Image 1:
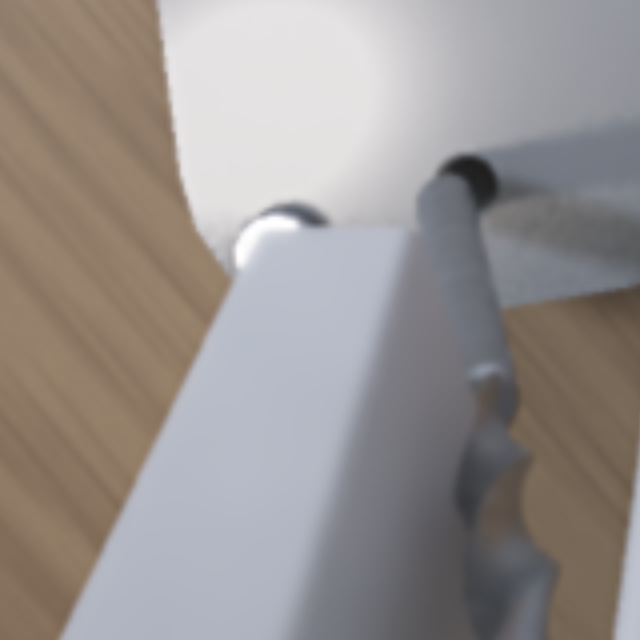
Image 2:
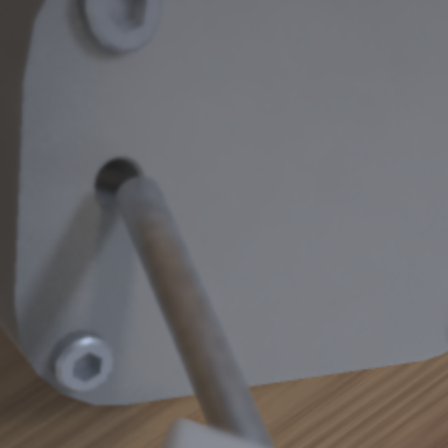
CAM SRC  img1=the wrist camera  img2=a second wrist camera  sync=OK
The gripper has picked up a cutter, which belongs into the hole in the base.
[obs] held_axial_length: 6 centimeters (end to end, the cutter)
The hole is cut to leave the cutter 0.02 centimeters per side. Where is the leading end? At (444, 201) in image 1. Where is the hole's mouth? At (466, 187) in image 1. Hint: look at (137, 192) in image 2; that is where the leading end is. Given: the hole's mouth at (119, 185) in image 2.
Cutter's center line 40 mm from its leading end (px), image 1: (511, 571)
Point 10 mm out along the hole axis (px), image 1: (412, 238)
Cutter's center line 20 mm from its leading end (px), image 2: (237, 427)
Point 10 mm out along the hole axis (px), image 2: (190, 249)
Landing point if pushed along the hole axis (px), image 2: (120, 177)
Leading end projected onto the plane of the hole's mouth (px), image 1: (457, 189)
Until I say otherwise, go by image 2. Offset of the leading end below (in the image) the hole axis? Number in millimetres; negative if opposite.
-0.5
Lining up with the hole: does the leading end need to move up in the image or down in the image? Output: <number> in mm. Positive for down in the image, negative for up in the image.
+0.5
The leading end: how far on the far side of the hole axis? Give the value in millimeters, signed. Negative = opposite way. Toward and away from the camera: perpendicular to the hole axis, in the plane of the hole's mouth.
-0.3
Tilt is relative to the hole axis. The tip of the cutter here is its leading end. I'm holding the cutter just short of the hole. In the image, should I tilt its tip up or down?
Down
